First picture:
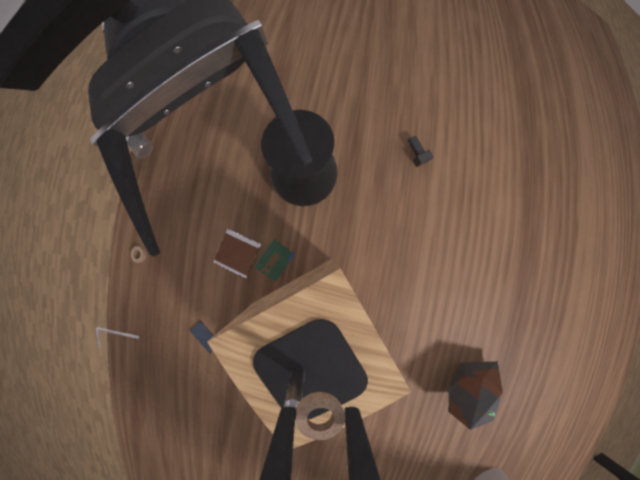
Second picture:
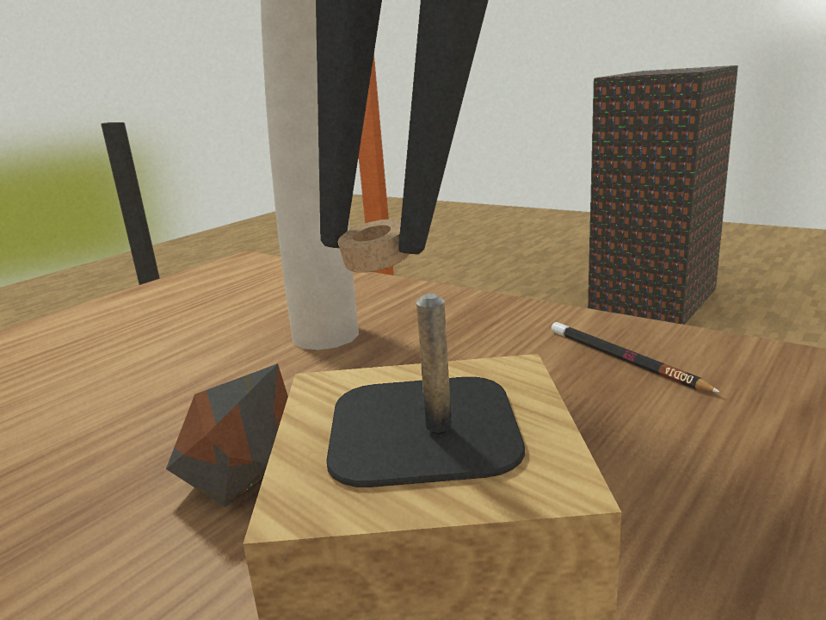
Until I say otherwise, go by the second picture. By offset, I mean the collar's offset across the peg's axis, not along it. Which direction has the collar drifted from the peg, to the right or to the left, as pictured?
It has drifted to the left.
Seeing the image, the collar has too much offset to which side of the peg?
The left
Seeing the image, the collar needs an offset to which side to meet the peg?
The right
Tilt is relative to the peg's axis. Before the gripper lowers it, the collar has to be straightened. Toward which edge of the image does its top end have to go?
Right
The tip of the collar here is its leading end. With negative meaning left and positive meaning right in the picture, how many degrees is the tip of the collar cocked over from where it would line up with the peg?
9°
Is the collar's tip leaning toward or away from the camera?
It's leaning away from the camera.
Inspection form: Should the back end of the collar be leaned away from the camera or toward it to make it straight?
The back end should be leaned 6° away from the camera.
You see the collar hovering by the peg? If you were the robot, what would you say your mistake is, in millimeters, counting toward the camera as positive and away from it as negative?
-0.9 mm
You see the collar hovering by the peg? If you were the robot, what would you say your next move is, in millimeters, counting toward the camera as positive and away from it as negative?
+0.9 mm
